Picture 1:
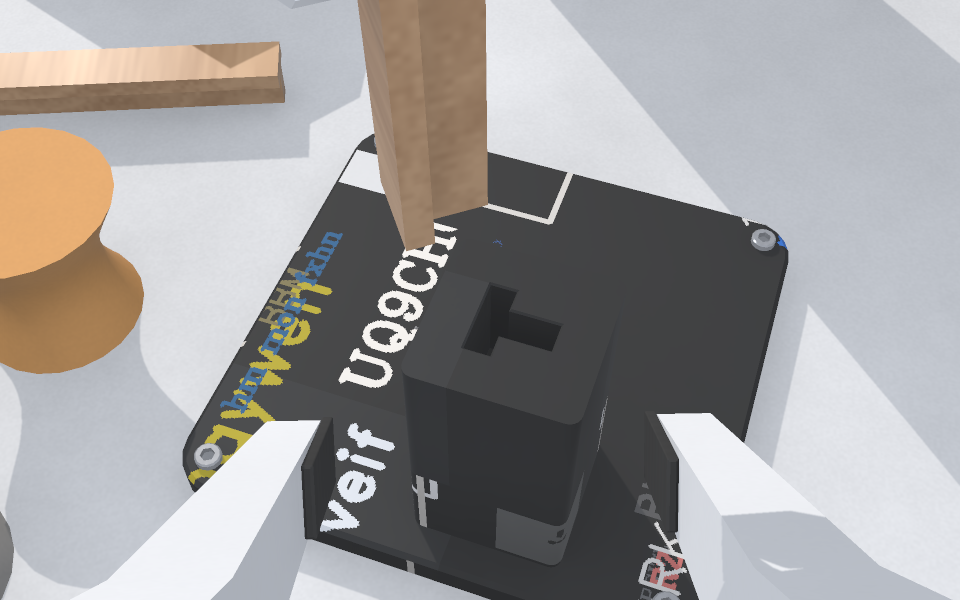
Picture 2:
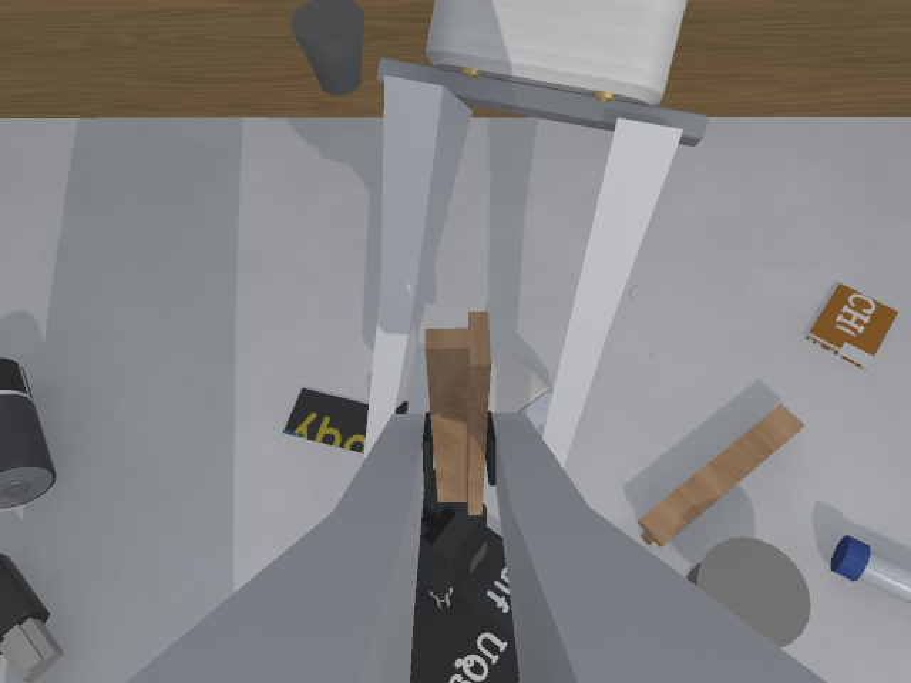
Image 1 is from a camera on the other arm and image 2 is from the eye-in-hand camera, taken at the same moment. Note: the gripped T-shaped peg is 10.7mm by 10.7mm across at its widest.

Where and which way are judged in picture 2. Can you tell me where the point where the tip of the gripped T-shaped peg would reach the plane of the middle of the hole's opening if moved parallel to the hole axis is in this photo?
(462, 524)
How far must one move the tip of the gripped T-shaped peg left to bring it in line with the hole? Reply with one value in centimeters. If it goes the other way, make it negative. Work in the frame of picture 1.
-0.98
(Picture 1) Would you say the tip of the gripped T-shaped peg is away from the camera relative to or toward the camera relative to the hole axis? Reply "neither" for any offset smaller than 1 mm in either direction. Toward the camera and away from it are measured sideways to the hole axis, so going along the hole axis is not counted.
neither
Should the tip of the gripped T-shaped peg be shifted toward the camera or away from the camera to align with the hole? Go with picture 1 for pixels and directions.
Away
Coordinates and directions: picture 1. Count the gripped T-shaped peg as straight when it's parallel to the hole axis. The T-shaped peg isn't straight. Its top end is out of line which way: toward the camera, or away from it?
toward
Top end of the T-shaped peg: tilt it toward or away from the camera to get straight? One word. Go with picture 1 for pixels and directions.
away
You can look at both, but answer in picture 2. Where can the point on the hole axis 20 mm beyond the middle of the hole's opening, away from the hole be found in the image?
(422, 492)
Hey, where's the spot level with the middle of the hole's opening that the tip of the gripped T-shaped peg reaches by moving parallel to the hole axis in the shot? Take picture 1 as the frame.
(442, 329)
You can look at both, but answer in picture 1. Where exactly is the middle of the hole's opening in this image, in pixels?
(516, 326)
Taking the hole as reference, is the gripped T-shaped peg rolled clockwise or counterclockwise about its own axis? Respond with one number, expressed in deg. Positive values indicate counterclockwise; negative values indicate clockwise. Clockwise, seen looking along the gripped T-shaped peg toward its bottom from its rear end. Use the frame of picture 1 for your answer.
38
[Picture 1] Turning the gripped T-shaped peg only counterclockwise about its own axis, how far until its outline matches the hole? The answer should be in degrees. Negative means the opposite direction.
-38
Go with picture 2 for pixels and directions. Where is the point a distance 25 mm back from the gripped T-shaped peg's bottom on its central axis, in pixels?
(458, 451)
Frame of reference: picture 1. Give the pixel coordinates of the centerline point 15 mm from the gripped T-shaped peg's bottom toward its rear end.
(432, 112)
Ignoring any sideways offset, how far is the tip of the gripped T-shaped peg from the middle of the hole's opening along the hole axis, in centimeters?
2.49 cm
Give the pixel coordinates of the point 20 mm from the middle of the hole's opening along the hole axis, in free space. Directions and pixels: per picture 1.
(522, 227)
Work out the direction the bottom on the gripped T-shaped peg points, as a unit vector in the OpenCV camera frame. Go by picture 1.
[0.01, 0.56, 0.83]
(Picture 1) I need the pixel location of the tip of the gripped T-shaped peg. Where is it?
(438, 203)
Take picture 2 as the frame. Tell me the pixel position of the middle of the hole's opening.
(428, 516)
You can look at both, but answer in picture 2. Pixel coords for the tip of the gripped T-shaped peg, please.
(459, 494)
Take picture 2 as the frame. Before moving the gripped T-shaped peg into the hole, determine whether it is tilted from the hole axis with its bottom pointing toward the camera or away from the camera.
Toward
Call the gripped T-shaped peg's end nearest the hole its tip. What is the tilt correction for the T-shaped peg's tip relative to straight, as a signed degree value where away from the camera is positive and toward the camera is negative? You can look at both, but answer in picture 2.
+2°
